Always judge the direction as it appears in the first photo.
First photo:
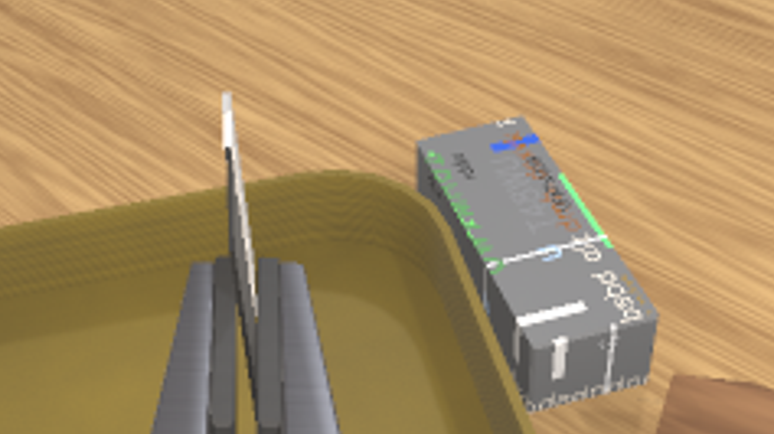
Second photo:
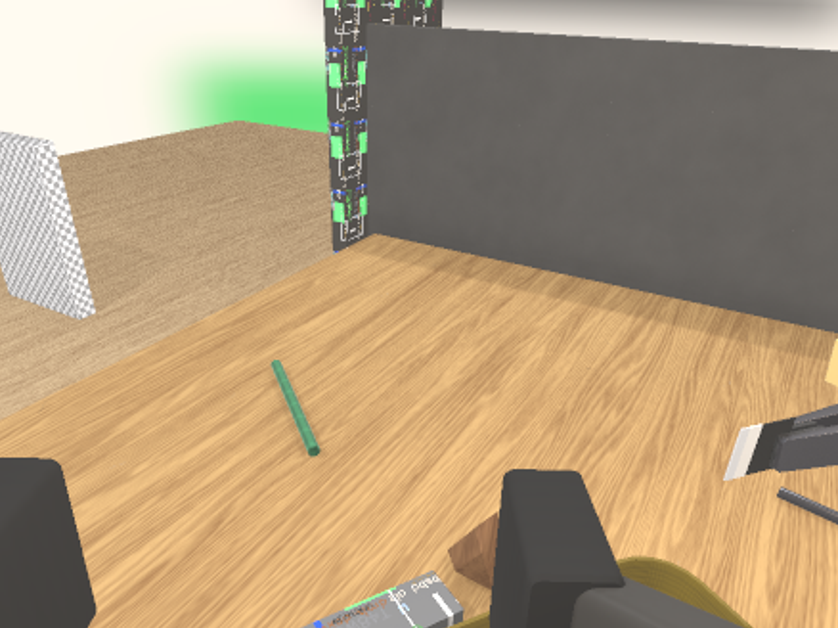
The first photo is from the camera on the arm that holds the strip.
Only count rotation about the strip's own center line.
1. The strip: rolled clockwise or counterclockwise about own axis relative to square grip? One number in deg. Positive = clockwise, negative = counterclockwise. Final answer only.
-6
